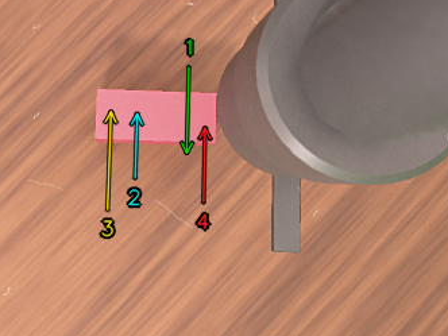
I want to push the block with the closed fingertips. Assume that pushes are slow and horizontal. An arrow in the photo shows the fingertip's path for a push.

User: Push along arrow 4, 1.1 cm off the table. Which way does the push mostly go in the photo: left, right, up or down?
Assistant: up

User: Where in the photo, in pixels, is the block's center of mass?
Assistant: [153, 118]

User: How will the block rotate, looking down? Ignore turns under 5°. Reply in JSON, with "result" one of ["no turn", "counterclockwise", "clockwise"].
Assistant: {"result": "counterclockwise"}
